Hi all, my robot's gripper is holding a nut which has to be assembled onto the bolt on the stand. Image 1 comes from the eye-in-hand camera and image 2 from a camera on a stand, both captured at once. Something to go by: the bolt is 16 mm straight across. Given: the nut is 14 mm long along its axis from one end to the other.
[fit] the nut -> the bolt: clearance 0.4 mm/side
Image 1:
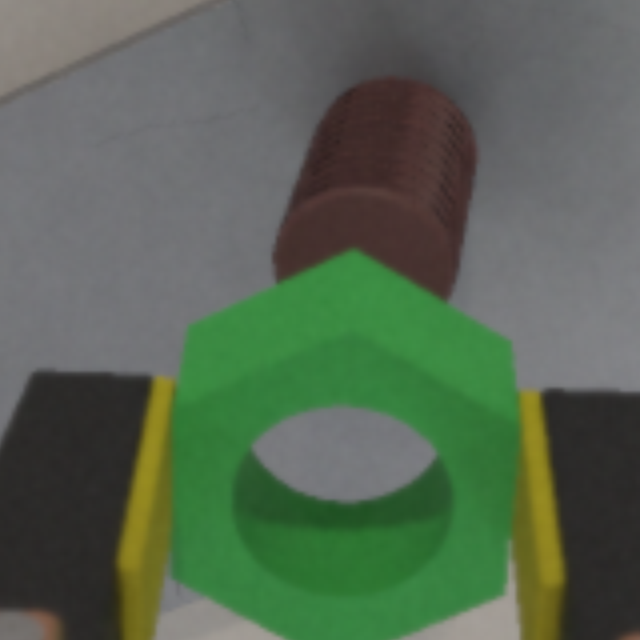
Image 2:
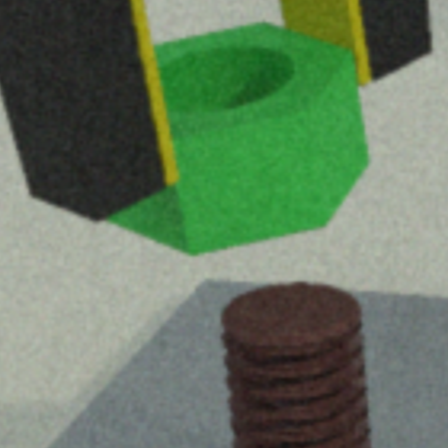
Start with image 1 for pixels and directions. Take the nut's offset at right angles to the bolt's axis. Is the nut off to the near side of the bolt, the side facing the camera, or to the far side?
far
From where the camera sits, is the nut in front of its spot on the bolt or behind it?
behind
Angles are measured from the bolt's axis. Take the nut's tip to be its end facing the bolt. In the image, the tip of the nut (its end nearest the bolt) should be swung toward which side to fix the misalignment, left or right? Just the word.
right
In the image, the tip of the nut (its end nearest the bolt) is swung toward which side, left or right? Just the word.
left
